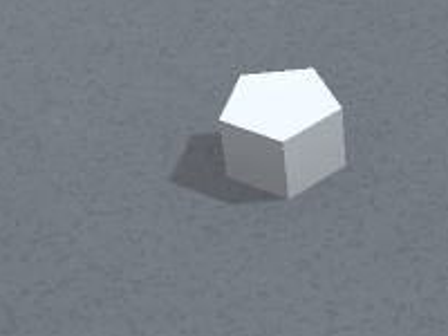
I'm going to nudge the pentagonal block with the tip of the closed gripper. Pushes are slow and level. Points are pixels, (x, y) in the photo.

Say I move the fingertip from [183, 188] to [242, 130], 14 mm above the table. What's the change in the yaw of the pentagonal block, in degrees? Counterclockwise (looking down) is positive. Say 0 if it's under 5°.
-26
